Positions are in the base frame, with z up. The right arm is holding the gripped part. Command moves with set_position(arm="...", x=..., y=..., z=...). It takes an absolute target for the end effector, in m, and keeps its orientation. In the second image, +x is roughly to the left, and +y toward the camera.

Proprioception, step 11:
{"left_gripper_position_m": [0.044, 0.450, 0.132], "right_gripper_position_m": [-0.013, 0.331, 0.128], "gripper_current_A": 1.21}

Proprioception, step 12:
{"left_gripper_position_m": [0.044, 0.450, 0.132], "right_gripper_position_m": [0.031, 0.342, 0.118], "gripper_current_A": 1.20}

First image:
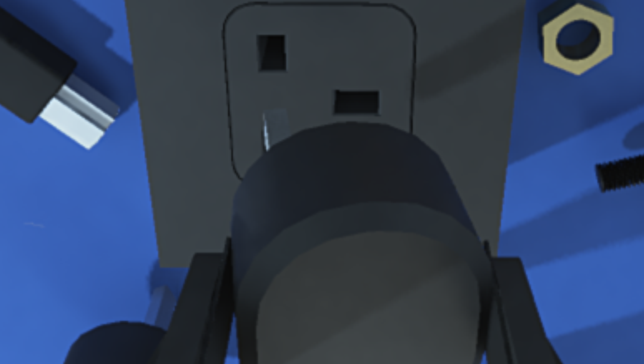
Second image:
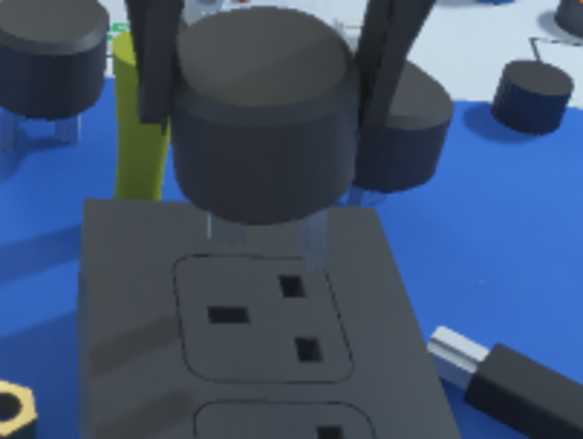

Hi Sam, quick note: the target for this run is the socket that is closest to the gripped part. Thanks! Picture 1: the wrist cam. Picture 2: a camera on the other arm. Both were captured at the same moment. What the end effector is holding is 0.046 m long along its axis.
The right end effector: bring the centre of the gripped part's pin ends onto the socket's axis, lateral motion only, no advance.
set_position(arm="right", x=0.028, y=0.345, z=0.118)
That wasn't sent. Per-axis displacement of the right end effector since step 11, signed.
[0.044, 0.011, -0.010]
